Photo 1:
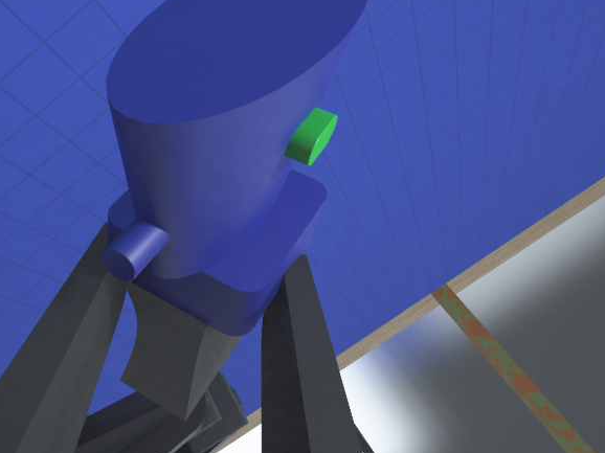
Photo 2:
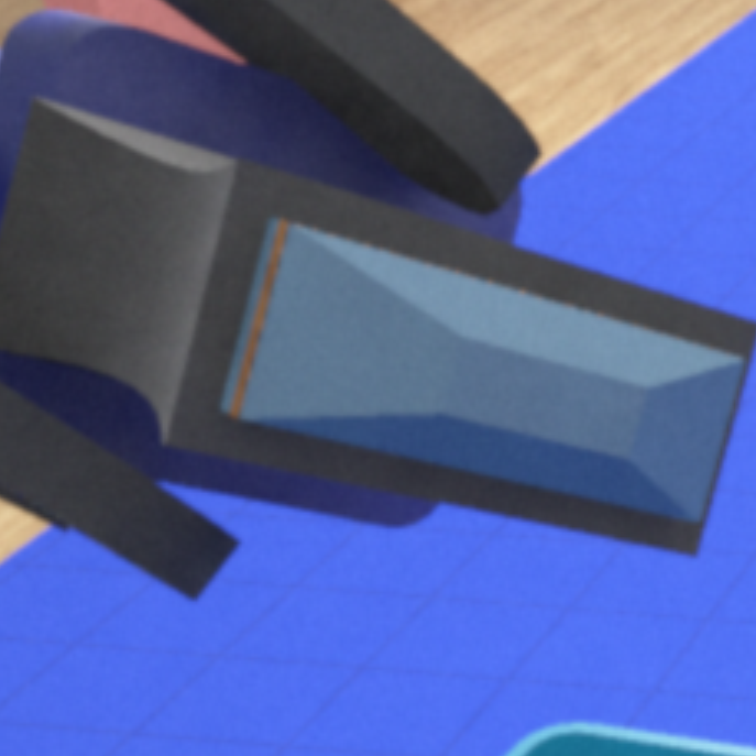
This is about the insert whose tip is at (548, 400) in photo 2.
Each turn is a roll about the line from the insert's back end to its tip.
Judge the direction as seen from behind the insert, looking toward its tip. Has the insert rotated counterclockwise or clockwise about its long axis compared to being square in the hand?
Clockwise
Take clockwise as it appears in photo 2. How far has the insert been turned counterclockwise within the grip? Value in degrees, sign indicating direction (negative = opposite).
23
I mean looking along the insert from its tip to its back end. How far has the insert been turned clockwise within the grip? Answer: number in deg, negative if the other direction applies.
-23
